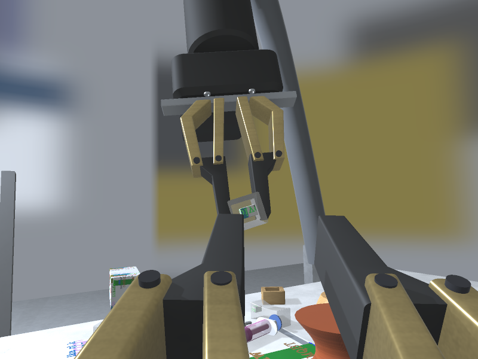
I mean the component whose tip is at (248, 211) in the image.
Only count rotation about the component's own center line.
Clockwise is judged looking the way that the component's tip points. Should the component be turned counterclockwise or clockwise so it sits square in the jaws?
Counterclockwise

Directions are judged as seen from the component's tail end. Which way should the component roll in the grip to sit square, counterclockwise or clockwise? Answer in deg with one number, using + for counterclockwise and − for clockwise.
12
